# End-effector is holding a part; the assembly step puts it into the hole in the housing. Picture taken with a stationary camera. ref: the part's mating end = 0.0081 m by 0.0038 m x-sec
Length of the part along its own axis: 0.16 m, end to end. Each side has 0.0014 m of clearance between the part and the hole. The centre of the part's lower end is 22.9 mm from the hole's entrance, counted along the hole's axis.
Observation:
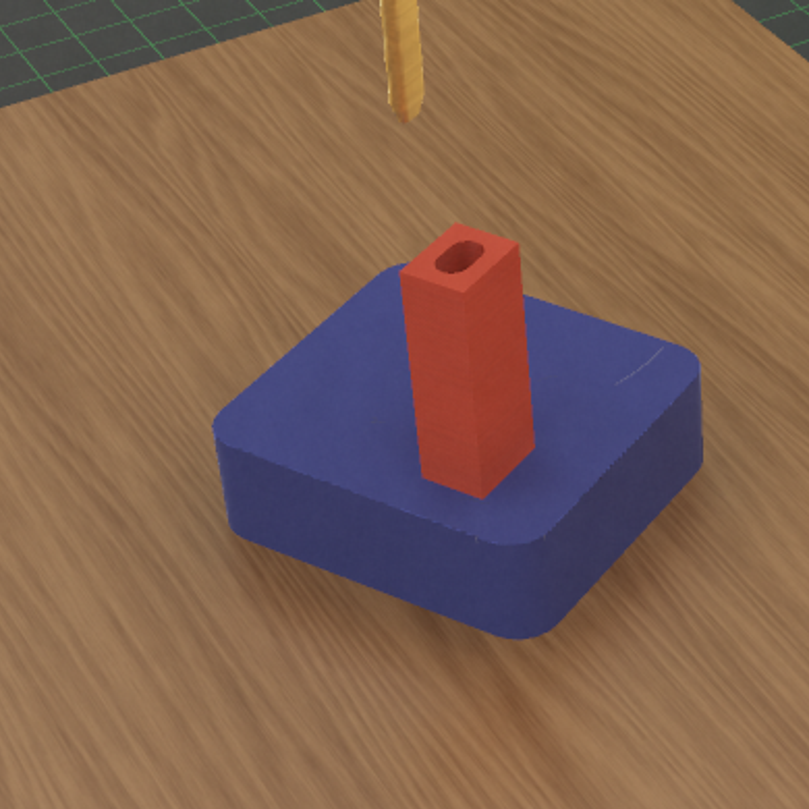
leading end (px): [408, 116]
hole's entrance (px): [459, 257]
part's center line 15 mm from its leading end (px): [402, 43]
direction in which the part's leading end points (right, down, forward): [0.00, 0.76, 0.65]
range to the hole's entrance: 51.5 cm
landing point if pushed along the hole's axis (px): [419, 222]

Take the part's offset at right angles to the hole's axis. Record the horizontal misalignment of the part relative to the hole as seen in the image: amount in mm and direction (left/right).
7 mm left

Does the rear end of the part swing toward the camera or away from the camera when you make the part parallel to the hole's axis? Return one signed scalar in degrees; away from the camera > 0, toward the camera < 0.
+1

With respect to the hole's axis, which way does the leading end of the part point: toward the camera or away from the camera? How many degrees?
away, 1°

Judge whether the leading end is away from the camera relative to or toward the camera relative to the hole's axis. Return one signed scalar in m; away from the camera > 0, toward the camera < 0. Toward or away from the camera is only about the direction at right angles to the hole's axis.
+0.013

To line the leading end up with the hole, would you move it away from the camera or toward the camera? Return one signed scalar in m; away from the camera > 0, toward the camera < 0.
-0.013
